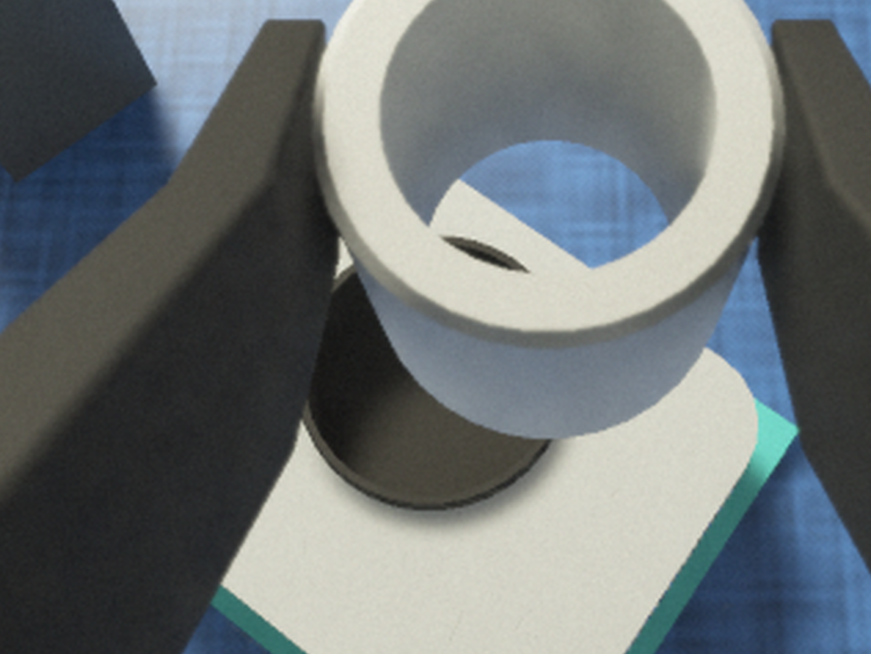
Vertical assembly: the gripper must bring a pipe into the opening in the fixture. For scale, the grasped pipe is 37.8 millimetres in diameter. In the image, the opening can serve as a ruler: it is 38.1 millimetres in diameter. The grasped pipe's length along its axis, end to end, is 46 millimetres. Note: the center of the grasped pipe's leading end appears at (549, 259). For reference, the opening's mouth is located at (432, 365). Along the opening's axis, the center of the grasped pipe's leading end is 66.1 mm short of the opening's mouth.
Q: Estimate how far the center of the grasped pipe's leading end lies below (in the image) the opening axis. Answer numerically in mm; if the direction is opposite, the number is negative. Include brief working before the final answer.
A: Leading end at (549, 259), opening at (432, 365)
Gap along the axis ≈ 66.1 mm
Pushed straight in, it lands at (549, 409)
Its miss has a component of 43.9 px down in the image
Scale that way ≈ 6.75 px/mm
Offset = 43.9 / 6.75 = 6.5 mm
Final answer: 6.5
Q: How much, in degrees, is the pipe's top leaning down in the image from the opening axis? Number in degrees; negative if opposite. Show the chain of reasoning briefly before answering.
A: Leading end at (549, 259)
30 mm back along its center line: (548, 171)
If it were straight, that would be at (549, 148)
The difference has a component of 22.4 px down in the image
At about 10.37 px/mm, that's 22.4 / 10.37 = 2.2 mm
Its top leans asin(2.2 / 30) = 4° that way, so its leading end points up in the image
Final answer: 4
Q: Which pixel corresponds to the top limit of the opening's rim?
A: (437, 243)
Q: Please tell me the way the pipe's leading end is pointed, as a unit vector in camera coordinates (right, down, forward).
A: [0.00, 0.37, 0.93]
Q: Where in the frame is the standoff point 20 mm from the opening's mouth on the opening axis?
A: (423, 325)
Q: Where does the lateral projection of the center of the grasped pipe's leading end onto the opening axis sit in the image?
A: (391, 202)
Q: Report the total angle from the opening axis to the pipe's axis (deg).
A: 4 deg
